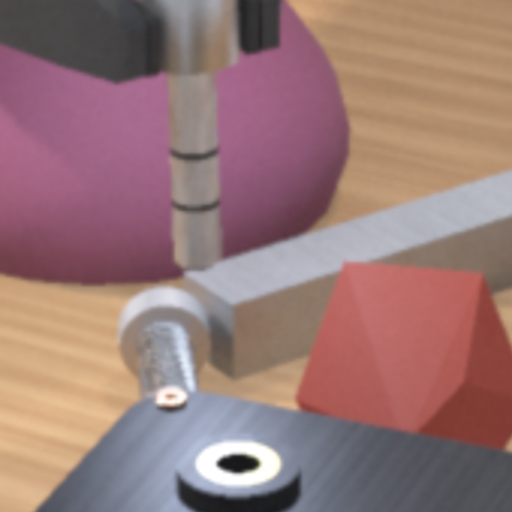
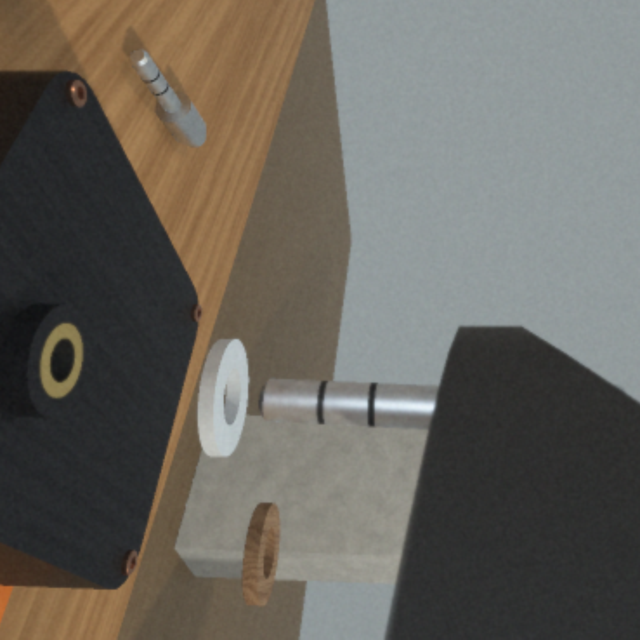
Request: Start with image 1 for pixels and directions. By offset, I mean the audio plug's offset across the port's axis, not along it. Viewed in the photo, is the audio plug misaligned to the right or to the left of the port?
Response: Left
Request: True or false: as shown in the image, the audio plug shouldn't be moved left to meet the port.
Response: True
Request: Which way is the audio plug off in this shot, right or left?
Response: It's off to the left.
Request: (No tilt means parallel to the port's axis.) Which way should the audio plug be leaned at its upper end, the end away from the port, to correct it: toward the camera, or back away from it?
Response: Toward the camera
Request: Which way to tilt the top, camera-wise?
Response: Toward the camera.
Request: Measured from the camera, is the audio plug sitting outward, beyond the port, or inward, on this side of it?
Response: Inward
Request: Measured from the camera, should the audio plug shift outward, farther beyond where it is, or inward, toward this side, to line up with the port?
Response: Outward
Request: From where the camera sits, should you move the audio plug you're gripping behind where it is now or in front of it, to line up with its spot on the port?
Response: Behind
